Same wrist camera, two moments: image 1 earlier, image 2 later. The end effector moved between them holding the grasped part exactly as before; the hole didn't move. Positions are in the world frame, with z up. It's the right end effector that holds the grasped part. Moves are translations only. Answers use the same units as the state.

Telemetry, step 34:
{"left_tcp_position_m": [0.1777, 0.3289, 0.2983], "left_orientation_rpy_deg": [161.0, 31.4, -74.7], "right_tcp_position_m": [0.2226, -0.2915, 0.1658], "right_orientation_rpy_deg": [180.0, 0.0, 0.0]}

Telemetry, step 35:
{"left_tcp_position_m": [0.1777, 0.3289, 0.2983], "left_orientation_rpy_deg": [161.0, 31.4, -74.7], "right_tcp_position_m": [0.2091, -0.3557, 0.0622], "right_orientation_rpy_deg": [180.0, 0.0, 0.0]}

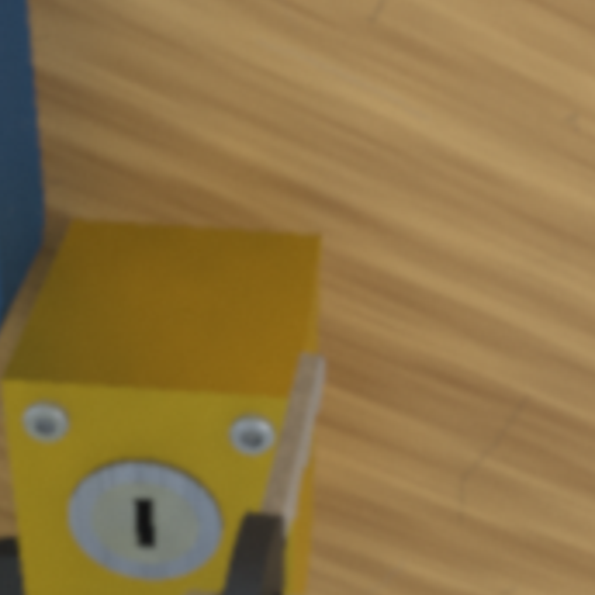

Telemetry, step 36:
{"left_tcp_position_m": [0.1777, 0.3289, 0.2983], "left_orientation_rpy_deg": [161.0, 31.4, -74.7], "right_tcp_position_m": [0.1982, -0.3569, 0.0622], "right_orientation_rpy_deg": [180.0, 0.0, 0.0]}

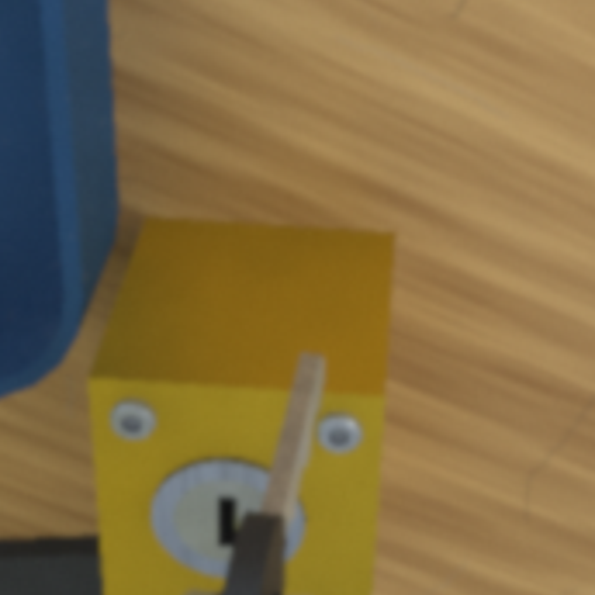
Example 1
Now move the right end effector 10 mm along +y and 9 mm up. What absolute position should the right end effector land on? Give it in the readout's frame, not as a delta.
[0.1982, -0.3469, 0.0712]
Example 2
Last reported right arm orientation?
[180.0, 0.0, 0.0]
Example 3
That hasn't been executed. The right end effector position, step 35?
[0.2091, -0.3557, 0.0622]
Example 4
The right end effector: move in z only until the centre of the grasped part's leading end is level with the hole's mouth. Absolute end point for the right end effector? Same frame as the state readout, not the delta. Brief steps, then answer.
Now at [0.1982, -0.3569, 0.0622]
Move by [0.0000, 0.0000, -0.0079]
x: 0.1982 + 0.0000 = 0.1982
y: -0.3569 + 0.0000 = -0.3569
z: 0.0622 - 0.0079 = 0.0543
So: [0.1982, -0.3569, 0.0543]
